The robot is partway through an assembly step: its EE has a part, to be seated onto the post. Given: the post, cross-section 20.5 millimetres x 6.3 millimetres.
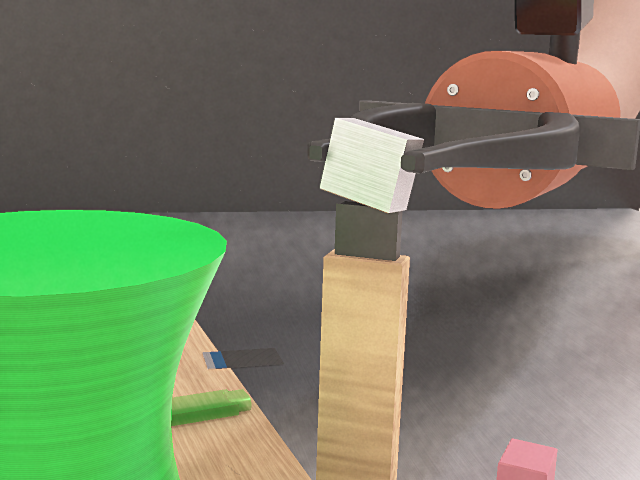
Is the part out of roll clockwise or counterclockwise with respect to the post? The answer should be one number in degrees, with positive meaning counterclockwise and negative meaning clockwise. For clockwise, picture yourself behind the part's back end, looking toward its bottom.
-15.8
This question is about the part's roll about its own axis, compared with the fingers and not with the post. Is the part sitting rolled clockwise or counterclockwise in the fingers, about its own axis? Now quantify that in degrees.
1.6° clockwise
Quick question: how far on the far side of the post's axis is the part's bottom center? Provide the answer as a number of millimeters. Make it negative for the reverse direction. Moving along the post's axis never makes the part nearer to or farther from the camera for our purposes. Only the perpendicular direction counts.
-6.4
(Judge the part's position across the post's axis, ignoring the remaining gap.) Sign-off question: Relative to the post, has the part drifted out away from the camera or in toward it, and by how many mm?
In toward the camera, 6.4 mm
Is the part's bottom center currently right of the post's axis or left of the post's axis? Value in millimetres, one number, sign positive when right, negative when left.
-2.3
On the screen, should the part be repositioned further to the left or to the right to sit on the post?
It should be repositioned further to the right.
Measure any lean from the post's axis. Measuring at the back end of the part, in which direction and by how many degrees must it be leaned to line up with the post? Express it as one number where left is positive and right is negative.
+10.6°
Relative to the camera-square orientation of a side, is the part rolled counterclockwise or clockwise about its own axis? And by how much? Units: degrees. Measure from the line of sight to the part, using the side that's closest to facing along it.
28.2° clockwise
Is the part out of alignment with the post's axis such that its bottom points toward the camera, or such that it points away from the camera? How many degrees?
2.4° away
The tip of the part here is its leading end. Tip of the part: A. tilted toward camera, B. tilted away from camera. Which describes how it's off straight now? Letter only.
B
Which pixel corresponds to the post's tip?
(369,204)
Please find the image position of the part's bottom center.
(362,199)
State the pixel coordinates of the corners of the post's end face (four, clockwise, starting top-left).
(336,203), (341,200), (402,205), (398,209)
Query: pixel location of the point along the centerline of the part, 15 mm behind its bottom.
(373,153)
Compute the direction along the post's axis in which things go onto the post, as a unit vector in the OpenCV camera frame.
[-0.03, 0.97, 0.23]
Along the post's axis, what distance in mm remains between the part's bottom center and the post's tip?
2.7 mm
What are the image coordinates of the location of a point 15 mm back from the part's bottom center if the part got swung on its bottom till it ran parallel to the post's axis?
(364,151)
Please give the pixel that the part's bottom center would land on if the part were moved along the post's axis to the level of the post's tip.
(362,208)
